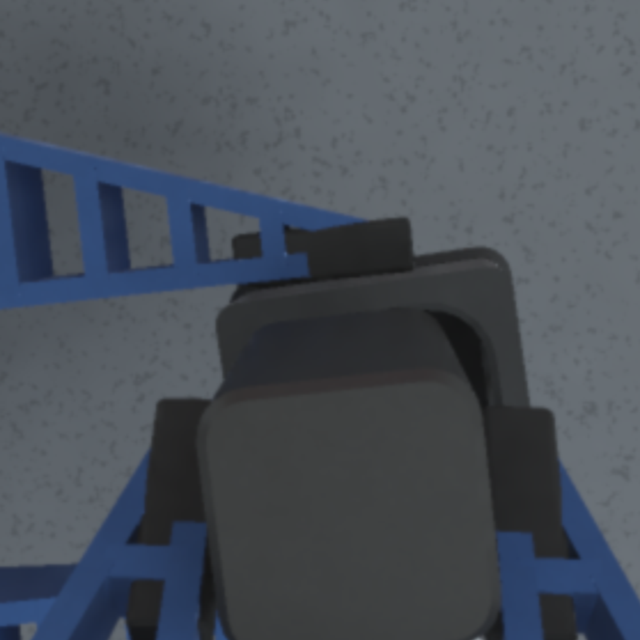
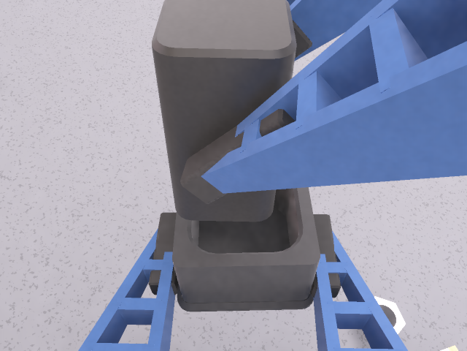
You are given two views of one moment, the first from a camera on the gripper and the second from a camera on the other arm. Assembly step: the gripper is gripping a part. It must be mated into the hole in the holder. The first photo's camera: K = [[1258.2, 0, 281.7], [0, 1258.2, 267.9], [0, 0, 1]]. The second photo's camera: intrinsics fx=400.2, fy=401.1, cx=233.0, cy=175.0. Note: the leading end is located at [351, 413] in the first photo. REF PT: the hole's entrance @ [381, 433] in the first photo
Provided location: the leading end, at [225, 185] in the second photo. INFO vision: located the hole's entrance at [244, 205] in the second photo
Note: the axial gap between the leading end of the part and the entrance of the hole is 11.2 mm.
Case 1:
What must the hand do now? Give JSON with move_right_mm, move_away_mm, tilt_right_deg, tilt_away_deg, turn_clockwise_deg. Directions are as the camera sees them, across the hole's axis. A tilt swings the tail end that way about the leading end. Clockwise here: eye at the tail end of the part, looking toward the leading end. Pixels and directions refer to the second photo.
{"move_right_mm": 4.7, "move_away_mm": 2.4, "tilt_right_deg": -2, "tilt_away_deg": -2, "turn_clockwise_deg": -2}
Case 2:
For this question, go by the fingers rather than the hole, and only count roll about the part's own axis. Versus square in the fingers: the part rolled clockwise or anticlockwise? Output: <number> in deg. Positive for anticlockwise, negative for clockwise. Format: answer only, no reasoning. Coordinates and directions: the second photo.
8
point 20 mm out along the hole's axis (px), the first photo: [376, 469]
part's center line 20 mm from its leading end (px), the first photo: [350, 455]
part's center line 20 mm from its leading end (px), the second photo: [225, 121]
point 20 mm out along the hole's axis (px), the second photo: [244, 152]
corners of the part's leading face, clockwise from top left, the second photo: [186, 155], [266, 156], [269, 221], [177, 219]
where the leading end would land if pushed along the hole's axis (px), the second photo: [226, 212]
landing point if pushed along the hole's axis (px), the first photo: [355, 397]
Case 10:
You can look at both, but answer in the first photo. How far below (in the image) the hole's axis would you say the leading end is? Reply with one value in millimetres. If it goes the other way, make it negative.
-4.3
